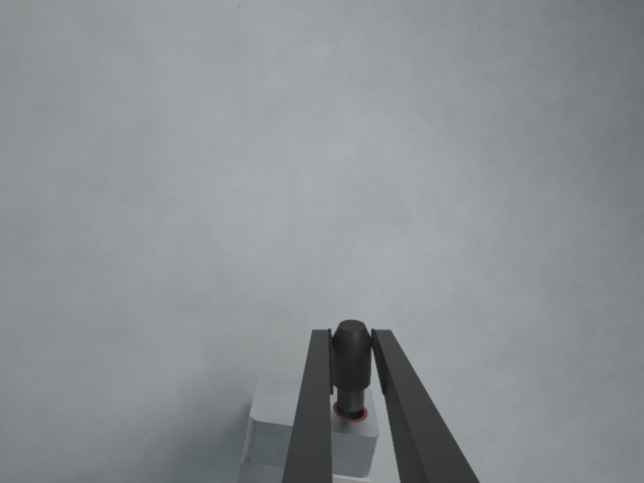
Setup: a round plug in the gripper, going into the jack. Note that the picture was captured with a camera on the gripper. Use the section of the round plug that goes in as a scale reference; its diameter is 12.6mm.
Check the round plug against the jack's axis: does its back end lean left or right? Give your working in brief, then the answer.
Leading end at (350, 406)
30 mm back along its center line: (351, 348)
If it were straight, that would be at (362, 348)
The difference has a component of 11.2 px left
At about 2.29 px/mm, that's 11.2 / 2.29 = 4.9 mm
Its back end leans asin(4.9 / 30) = 9° that way, so its leading end points right
Final answer: left

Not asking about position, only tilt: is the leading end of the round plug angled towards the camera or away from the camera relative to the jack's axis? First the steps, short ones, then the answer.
Leading end at (350, 406)
30 mm back along its center line: (351, 348)
If it were straight, that would be at (362, 348)
The difference has a component of 1.3 px towards the camera
At about 1.07 px/mm, that's 1.3 / 1.07 = 1.2 mm
Its back end leans asin(1.2 / 30) = 2° that way, so its leading end points away from the camera
Final answer: away
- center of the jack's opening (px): (350, 410)
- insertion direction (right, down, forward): [-0.17, 0.95, 0.25]
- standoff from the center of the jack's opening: 0.9 mm
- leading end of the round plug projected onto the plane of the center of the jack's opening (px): (350, 408)
